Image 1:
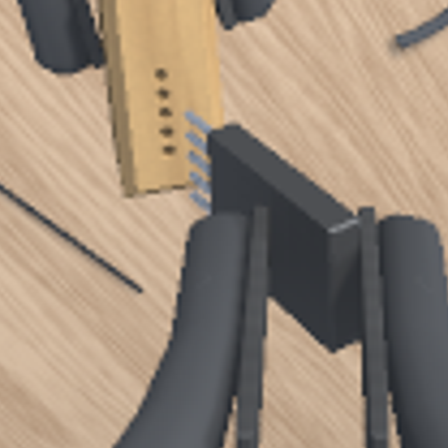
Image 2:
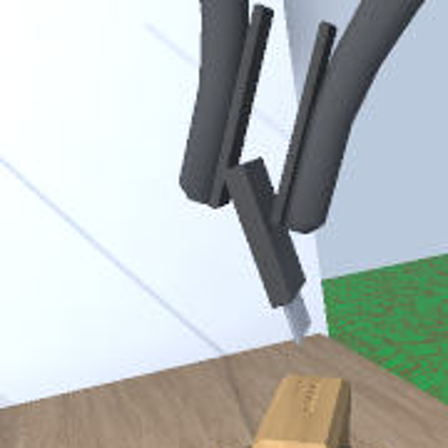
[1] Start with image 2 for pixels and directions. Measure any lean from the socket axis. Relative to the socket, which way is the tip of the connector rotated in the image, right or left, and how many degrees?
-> Right, 20 degrees
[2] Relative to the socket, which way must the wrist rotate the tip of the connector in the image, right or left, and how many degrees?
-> Left, 20 degrees
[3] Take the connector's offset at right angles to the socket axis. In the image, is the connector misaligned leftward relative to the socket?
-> Yes
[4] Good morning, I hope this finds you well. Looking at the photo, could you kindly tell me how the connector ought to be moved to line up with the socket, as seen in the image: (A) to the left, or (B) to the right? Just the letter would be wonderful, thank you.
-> B
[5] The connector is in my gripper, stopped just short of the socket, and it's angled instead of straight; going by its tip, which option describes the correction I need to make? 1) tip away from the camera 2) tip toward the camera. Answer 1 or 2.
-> 1
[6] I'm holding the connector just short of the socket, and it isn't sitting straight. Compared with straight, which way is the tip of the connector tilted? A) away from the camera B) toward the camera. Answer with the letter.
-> B
